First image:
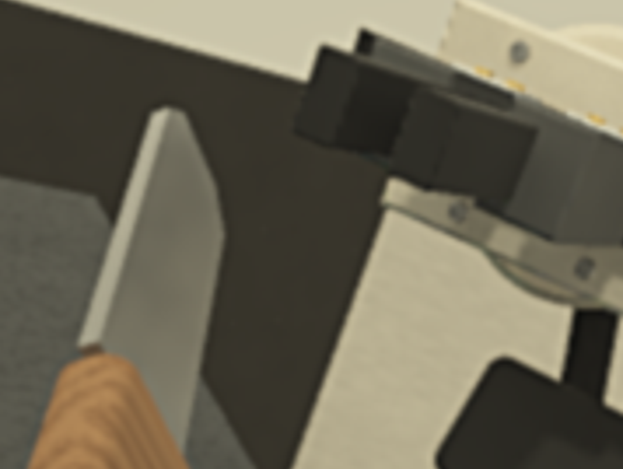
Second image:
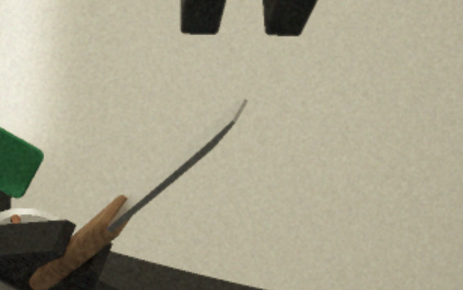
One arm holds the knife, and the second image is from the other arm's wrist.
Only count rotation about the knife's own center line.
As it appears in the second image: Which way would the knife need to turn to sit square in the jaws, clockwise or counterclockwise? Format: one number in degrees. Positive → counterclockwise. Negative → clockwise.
14.9
